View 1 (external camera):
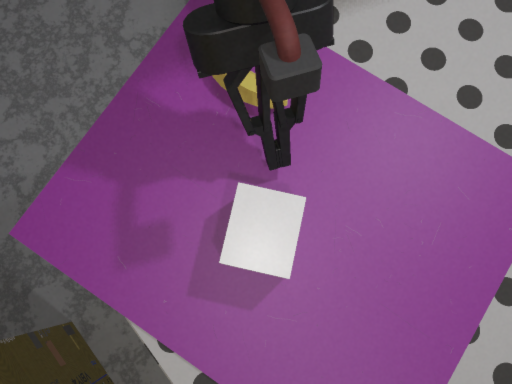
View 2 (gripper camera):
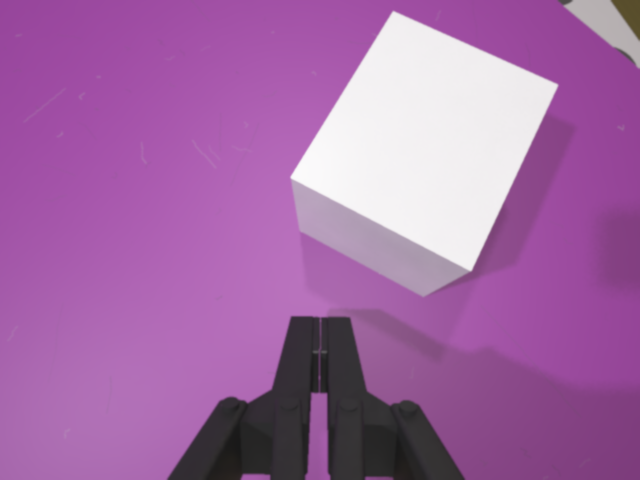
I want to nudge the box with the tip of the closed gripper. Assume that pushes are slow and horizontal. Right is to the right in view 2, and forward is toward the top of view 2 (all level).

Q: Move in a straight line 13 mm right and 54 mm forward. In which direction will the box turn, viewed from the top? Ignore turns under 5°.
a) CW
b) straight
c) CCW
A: a

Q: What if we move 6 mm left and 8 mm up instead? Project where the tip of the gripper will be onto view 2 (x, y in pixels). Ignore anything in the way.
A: (304, 334)
